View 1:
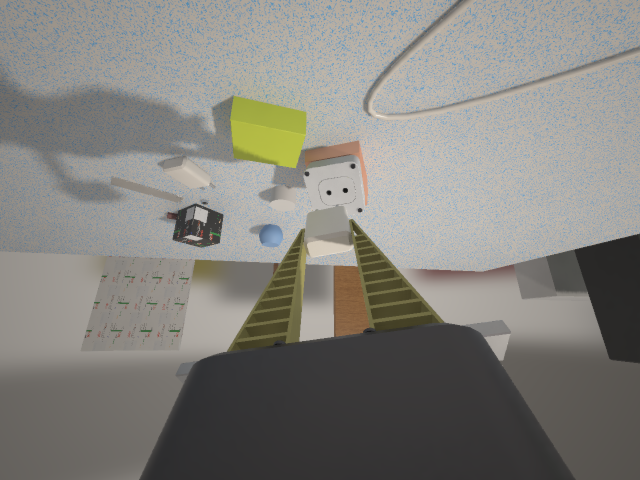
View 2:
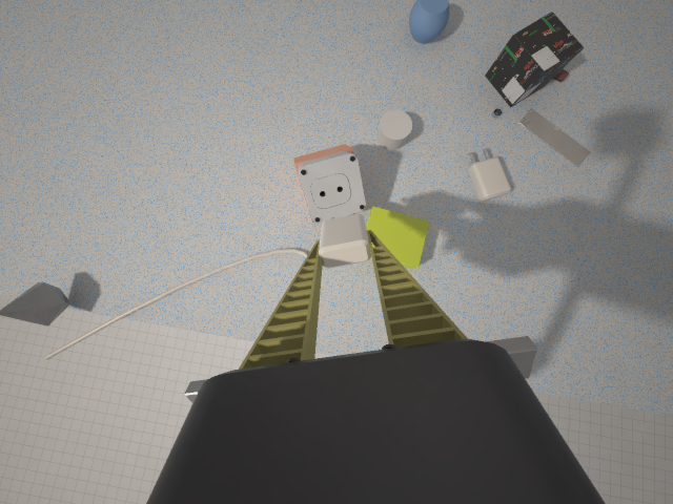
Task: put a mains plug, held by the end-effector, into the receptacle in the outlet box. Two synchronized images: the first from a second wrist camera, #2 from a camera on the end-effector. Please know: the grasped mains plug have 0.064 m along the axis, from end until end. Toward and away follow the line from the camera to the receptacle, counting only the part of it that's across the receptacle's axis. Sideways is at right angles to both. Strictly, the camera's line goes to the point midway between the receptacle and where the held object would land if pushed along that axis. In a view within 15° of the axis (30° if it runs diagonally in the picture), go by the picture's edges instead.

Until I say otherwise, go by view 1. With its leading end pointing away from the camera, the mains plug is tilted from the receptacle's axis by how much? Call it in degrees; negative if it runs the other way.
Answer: 6
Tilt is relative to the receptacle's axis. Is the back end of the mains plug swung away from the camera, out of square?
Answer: No
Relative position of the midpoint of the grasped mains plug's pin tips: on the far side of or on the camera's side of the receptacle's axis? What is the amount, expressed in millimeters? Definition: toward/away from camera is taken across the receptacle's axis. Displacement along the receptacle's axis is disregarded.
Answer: 7.4 mm to the camera's side
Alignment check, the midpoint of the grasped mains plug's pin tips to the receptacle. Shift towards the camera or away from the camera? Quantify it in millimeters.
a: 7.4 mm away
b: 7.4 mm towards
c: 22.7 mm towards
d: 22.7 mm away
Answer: a
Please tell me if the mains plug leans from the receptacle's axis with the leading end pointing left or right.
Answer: Left
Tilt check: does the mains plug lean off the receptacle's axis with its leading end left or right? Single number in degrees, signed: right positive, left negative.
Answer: -9
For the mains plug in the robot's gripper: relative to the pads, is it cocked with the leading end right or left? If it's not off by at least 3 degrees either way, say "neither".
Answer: neither
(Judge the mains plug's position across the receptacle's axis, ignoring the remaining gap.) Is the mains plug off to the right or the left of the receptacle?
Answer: It's off to the left.
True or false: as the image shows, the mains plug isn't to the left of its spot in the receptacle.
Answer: False
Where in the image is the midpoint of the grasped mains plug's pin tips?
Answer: [327, 208]
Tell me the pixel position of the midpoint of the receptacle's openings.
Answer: [337, 191]
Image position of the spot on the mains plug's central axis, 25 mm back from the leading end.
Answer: [327, 221]
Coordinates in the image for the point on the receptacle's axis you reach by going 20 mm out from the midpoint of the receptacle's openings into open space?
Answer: [334, 199]
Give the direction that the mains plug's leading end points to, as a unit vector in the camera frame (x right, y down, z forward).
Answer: [0.01, -0.53, 0.85]
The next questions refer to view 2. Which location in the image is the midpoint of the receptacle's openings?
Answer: [331, 191]
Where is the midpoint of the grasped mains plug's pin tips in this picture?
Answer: [343, 217]
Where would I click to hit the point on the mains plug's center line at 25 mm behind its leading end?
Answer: [344, 230]
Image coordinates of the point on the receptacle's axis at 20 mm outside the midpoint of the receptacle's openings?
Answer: [334, 196]
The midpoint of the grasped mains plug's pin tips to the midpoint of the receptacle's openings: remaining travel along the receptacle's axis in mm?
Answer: Unclear from this far: roughly 46 to 76 mm. A closer look would settle it.
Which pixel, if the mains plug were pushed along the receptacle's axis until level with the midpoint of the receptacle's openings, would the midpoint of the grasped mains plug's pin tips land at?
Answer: [333, 199]
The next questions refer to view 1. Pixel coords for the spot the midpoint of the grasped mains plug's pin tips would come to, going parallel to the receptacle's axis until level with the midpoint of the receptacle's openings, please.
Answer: [335, 184]
